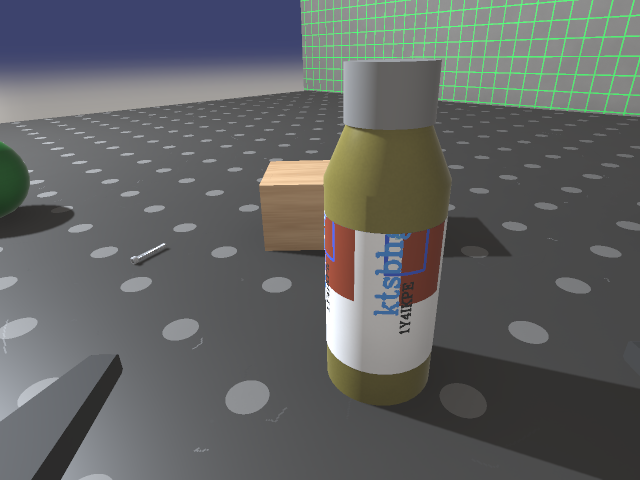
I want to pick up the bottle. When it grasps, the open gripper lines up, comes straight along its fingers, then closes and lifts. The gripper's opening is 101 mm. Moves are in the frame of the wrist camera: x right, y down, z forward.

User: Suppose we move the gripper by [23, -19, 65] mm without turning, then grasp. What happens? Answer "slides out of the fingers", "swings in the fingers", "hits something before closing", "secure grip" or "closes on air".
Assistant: secure grip

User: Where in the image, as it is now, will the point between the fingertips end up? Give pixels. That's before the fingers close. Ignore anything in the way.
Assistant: [412, 251]
